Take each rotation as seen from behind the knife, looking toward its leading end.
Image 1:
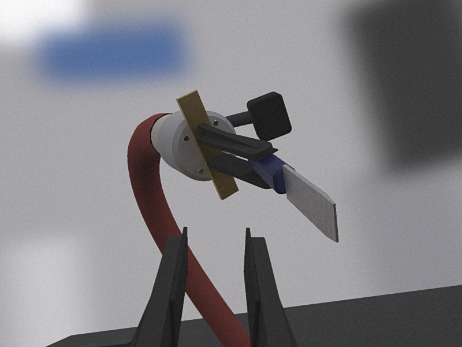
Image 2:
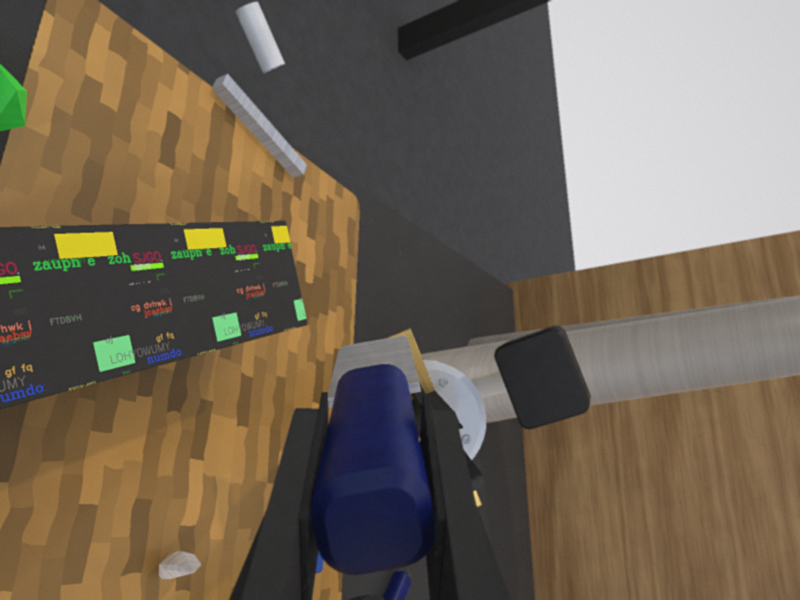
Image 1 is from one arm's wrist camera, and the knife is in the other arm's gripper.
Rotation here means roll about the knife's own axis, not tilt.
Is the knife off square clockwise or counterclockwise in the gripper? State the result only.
Counterclockwise
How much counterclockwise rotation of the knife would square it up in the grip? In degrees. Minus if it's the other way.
-11
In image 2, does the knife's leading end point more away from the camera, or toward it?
Away
